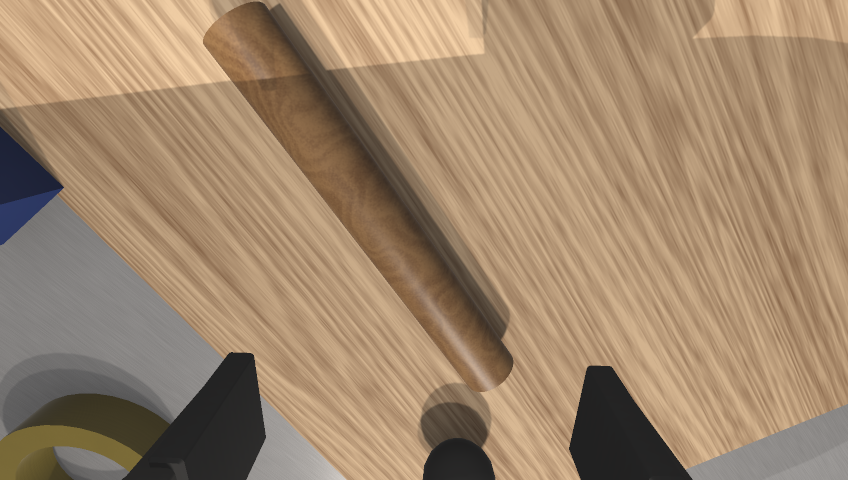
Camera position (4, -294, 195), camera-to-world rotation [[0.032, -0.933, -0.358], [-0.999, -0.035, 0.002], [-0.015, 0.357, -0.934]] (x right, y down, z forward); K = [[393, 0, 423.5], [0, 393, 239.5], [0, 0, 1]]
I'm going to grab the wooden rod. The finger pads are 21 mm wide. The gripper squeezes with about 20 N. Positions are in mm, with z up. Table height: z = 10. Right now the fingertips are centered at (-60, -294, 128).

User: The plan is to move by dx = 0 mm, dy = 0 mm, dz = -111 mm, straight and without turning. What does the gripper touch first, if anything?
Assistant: The wooden rod
